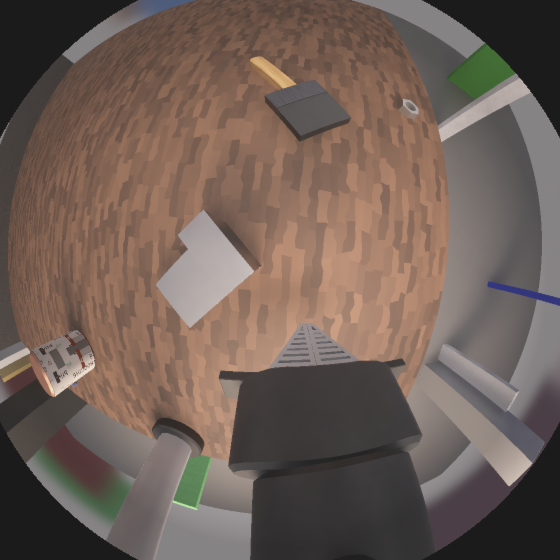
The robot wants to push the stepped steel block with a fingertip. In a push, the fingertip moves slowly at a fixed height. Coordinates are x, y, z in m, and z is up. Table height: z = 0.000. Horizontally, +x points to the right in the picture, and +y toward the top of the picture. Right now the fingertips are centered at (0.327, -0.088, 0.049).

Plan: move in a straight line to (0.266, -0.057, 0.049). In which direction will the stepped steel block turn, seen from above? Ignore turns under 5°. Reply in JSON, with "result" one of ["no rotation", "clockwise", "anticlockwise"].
{"result": "no rotation"}

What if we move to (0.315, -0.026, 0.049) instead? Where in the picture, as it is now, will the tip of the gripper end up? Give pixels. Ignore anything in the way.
(290, 240)

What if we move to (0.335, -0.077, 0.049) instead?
(317, 310)

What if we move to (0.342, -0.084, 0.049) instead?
(326, 319)

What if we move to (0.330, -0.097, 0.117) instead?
(331, 395)

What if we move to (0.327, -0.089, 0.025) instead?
(302, 316)

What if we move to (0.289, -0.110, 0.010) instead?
(260, 331)

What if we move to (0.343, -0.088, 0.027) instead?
(320, 316)

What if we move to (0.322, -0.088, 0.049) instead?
(299, 326)
